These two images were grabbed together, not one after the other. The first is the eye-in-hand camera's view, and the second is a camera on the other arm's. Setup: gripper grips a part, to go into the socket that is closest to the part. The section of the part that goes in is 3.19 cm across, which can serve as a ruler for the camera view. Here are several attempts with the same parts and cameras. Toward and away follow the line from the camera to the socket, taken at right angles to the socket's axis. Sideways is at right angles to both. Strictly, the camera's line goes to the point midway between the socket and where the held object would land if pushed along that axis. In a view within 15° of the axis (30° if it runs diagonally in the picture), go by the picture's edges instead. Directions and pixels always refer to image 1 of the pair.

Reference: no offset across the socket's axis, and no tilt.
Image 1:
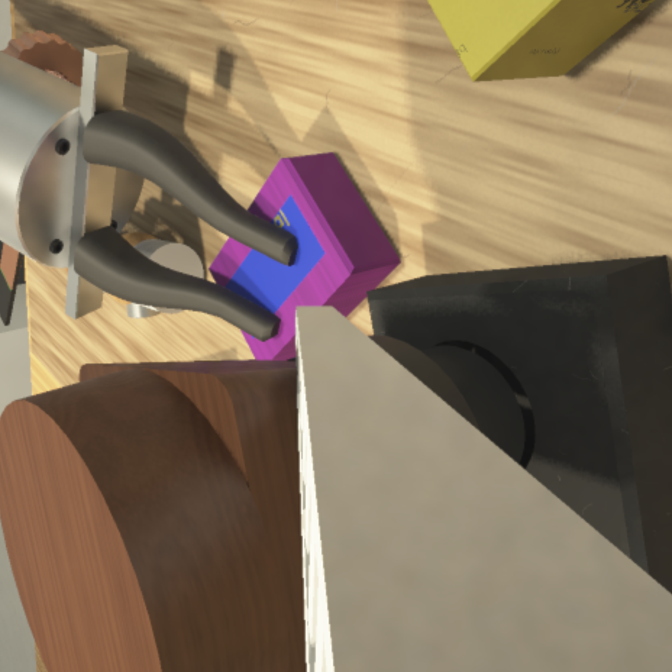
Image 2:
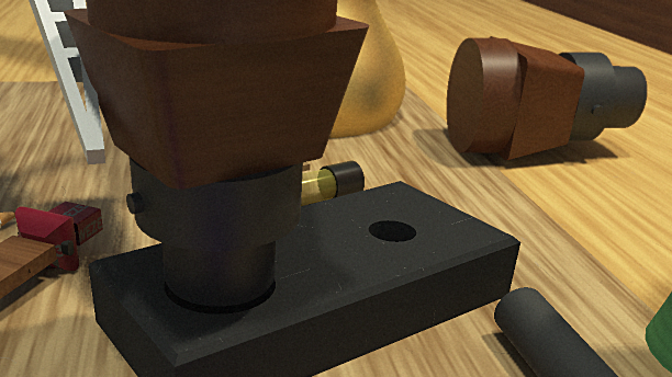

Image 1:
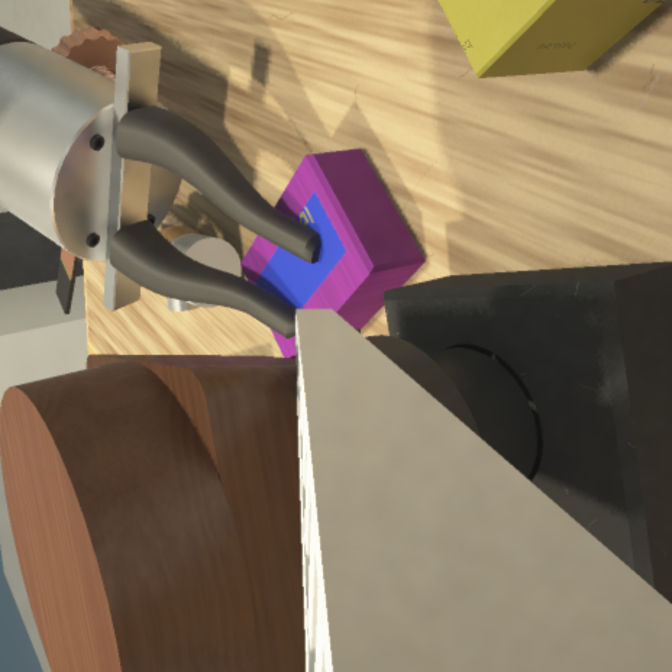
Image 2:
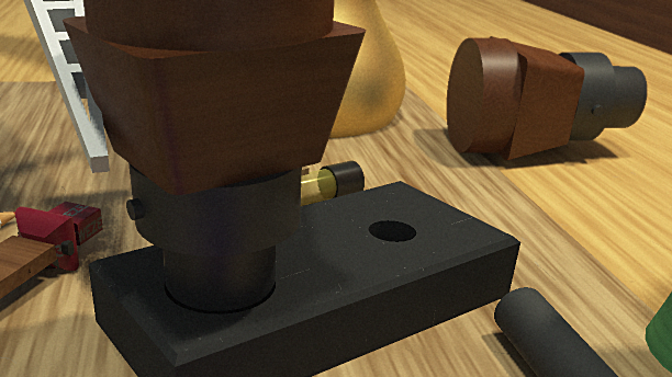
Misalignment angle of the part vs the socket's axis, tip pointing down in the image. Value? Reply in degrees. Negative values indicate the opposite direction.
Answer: 0

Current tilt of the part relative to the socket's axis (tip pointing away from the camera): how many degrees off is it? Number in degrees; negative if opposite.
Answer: 1

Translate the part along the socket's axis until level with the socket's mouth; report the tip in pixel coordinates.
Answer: (477, 420)

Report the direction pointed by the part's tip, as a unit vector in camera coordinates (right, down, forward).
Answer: [0.86, -0.19, 0.47]
